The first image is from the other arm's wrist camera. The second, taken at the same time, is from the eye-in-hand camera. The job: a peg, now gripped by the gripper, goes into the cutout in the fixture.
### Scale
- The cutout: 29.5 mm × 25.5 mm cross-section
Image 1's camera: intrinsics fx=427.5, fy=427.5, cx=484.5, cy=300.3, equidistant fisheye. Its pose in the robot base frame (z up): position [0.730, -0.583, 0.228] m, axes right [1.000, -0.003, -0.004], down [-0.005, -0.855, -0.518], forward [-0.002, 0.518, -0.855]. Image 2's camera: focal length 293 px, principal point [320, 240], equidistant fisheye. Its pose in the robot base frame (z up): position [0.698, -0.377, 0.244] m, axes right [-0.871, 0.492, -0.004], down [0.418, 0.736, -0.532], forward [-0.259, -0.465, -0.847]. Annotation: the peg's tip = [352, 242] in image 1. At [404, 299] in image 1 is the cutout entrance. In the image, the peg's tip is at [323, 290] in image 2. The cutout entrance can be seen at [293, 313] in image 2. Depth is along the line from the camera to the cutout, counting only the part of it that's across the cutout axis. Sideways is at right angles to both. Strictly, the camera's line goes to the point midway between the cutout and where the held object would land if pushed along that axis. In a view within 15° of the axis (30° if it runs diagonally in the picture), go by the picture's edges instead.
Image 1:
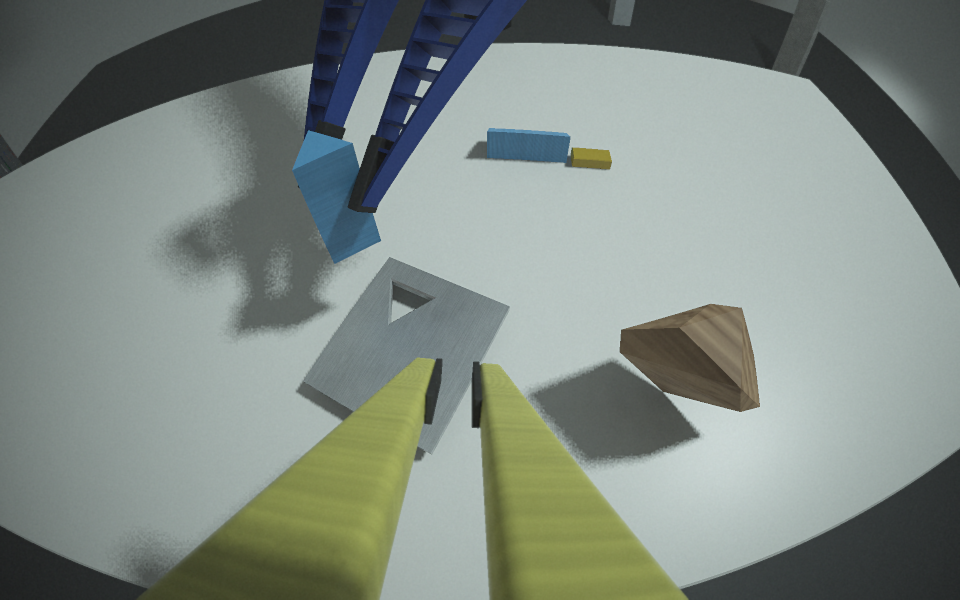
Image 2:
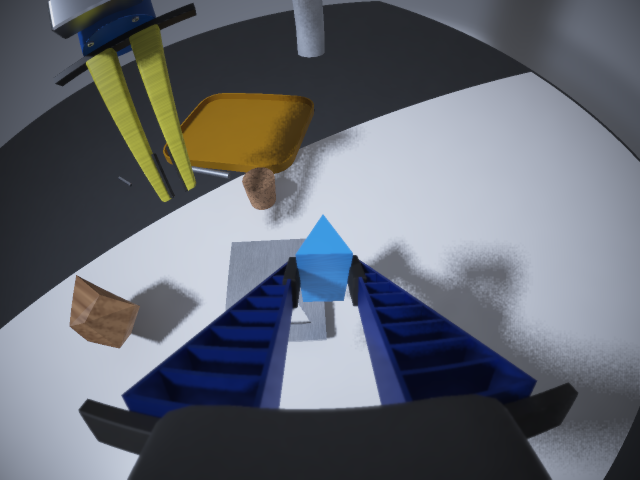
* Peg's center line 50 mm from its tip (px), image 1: [326, 173]
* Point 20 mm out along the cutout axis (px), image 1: [398, 281]
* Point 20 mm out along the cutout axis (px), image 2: [290, 305]
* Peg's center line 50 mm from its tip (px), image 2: [323, 255]
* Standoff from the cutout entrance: 43.1 mm
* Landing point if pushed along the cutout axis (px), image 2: [322, 310]
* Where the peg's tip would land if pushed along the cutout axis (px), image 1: [370, 286]
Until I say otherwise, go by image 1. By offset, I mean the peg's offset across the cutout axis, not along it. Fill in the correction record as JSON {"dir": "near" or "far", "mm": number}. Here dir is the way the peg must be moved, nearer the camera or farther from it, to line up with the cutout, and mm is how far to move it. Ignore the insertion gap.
{"dir": "near", "mm": 17.8}
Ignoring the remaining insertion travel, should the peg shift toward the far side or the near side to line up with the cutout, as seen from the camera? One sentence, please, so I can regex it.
It should shift toward the near side.
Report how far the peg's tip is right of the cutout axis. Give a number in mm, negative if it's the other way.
-16.9
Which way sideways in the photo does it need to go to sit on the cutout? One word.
right
